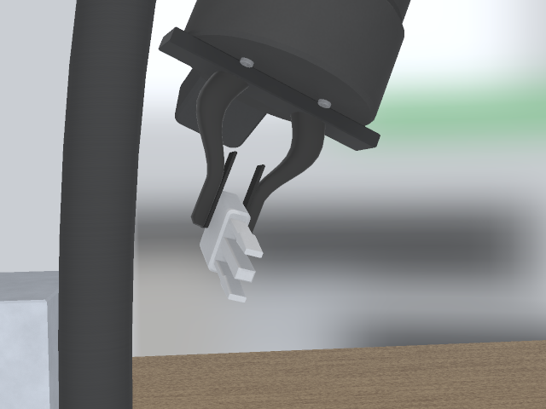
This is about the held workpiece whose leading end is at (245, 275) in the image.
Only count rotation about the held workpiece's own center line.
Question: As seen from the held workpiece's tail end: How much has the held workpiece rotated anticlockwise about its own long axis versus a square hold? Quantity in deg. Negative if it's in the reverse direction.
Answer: -9
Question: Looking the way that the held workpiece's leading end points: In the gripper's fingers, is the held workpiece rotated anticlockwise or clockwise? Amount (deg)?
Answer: 9° clockwise
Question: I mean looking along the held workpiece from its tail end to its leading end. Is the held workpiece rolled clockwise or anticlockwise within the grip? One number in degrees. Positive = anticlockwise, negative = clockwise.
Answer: -9
